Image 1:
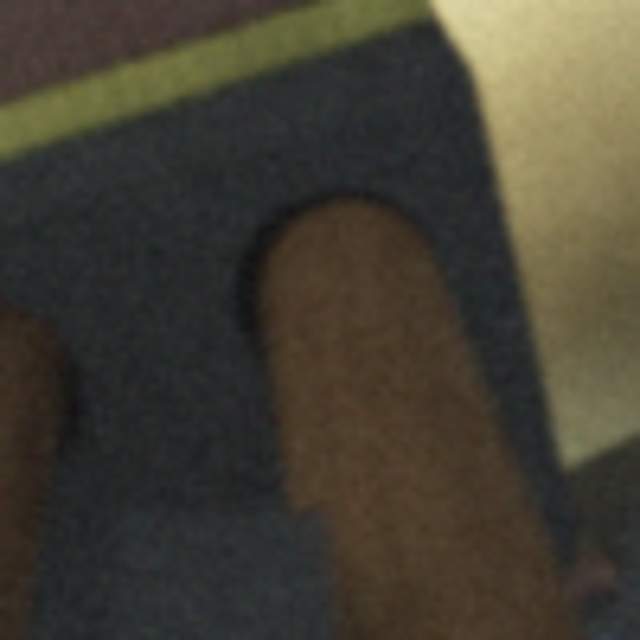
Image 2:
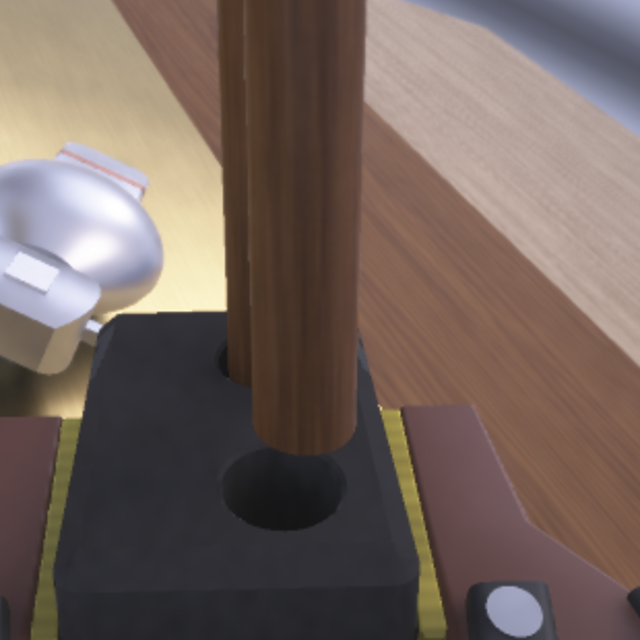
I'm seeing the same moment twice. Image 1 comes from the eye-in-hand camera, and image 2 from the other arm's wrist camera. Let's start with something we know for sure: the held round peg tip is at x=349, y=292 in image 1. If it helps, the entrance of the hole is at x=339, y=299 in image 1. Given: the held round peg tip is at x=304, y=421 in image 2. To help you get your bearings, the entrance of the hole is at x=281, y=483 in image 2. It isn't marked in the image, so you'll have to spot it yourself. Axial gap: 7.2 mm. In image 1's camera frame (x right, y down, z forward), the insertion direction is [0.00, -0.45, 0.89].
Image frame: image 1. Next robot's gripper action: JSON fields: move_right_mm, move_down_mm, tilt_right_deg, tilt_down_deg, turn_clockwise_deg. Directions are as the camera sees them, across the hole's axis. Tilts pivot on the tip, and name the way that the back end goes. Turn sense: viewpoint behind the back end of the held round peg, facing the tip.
{"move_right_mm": -0.1, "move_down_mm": 2.1, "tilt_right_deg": 0, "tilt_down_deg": 0, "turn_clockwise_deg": 0}
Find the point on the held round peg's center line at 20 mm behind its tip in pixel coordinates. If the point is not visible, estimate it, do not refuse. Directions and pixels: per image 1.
x=378, y=402
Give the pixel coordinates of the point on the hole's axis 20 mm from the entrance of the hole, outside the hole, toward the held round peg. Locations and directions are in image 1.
x=362, y=403
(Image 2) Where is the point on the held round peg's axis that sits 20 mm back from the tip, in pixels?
x=304, y=215
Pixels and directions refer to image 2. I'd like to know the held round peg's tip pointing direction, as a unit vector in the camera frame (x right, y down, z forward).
[0.04, 0.92, 0.38]
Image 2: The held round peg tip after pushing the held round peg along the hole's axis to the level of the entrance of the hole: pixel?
x=303, y=487
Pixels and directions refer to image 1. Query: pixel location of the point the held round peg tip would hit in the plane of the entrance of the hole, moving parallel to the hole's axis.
x=342, y=260
